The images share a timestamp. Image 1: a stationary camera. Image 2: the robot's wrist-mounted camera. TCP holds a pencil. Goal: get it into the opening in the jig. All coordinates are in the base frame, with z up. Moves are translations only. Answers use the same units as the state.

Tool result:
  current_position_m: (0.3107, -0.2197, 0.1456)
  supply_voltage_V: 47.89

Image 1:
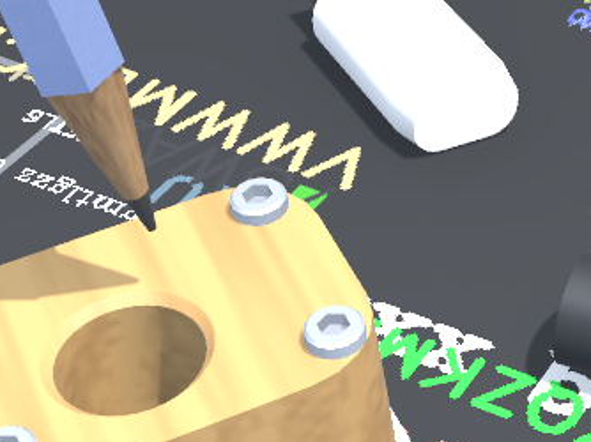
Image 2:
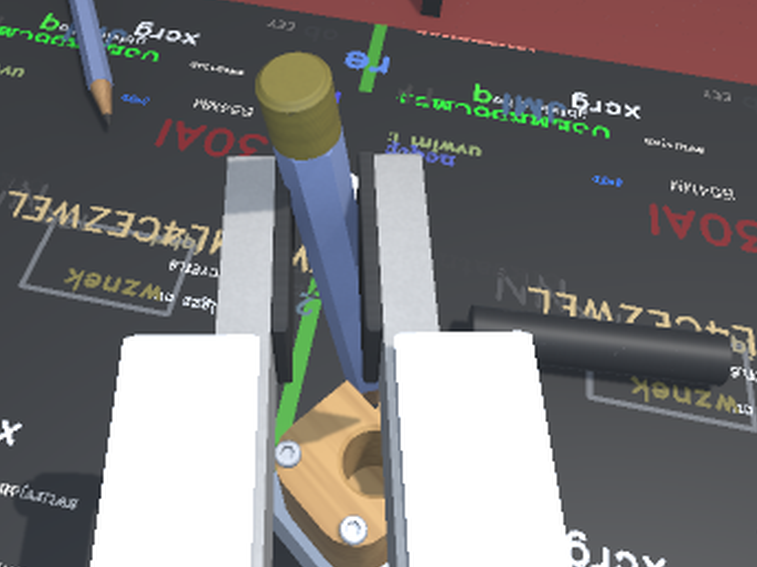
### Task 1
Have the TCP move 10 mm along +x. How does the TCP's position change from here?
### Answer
(0.0100, 0.0000, 0.0000)
